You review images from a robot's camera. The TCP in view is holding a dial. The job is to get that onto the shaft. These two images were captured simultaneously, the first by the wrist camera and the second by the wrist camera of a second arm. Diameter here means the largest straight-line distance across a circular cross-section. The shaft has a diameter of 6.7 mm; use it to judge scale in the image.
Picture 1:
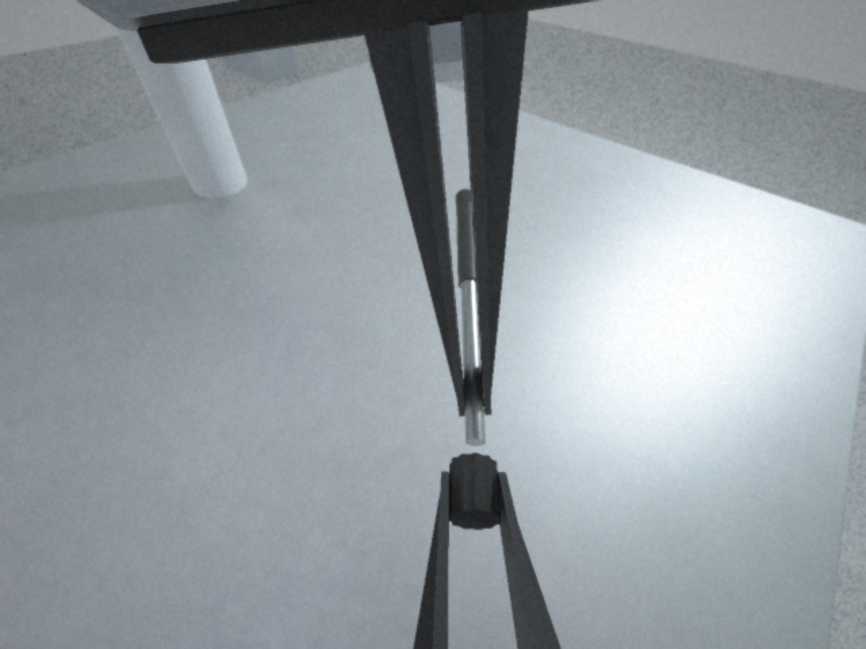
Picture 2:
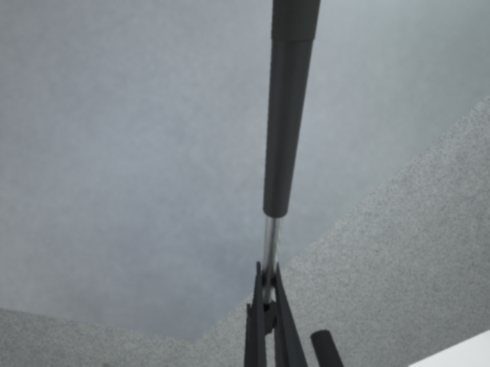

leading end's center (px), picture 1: (473, 464)
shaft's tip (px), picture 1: (475, 442)
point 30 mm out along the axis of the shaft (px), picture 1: (480, 549)
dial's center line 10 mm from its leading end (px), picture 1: (473, 497)
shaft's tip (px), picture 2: (266, 297)
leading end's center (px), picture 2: (263, 305)
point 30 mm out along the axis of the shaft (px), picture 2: (263, 319)
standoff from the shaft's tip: 7.3 mm
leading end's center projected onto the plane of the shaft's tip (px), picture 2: (264, 300)
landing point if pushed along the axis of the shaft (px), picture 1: (472, 441)

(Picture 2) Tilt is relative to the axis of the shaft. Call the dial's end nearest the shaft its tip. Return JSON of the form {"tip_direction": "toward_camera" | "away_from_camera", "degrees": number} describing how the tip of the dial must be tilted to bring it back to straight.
{"tip_direction": "toward_camera", "degrees": 11}

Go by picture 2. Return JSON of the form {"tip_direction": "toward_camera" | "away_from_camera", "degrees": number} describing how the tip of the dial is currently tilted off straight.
{"tip_direction": "away_from_camera", "degrees": 11}

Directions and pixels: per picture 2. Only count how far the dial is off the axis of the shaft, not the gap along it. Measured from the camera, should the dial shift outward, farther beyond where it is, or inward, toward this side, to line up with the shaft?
Outward

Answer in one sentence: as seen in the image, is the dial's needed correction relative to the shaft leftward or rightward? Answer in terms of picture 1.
Its needed correction is rightward.

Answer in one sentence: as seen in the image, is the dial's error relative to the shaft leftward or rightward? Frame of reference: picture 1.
Its error is leftward.
